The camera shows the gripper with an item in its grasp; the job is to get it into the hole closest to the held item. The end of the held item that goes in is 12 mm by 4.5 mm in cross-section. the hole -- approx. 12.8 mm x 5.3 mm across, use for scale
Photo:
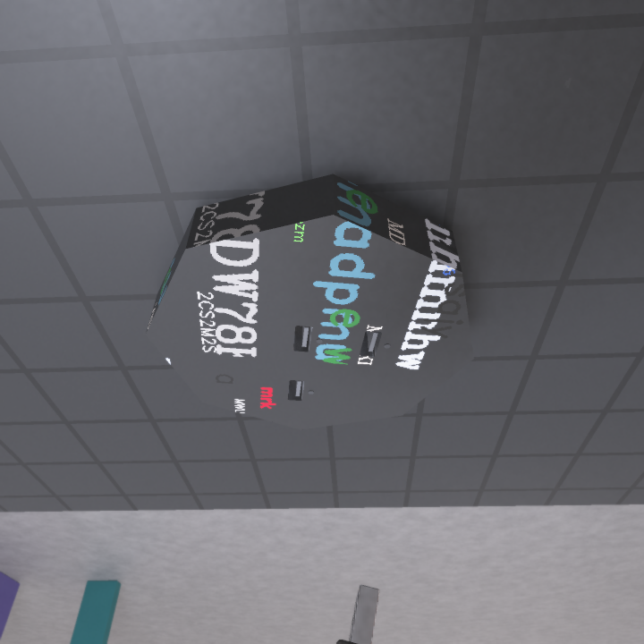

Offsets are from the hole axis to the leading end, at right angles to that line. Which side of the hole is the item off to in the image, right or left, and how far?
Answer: Left, 4.4 mm
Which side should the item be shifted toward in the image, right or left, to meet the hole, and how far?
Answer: Right, 4.4 mm
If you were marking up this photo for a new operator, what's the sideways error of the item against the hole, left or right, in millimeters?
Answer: Left, 4.4 mm
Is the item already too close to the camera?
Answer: Yes
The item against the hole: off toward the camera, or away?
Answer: toward the camera
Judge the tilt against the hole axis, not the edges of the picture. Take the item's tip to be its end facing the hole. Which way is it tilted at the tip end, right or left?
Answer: right
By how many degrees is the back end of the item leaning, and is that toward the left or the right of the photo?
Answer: 13°, toward the left.
